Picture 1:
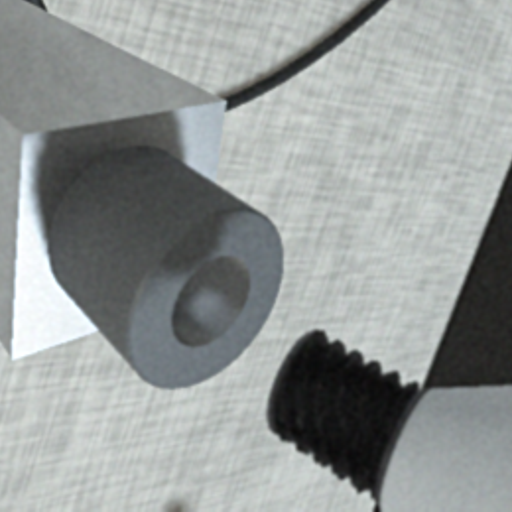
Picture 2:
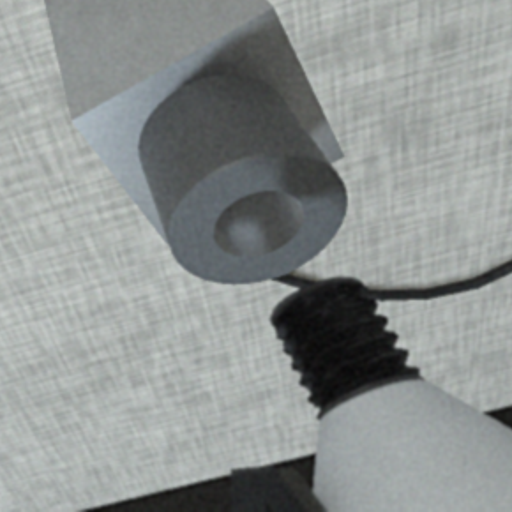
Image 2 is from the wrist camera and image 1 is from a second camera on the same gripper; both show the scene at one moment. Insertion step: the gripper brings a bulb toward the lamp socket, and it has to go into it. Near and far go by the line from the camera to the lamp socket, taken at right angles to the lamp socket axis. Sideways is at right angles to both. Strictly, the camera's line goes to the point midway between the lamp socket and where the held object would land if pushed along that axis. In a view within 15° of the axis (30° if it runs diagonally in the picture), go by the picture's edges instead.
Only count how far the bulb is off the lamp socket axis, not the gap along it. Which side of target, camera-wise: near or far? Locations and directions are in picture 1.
Near.
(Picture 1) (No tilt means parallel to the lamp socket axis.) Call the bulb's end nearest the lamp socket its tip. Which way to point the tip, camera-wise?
Away from the camera.
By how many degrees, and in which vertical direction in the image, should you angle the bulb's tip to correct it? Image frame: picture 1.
10° up
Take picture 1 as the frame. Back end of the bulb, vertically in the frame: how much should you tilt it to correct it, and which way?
10°, down
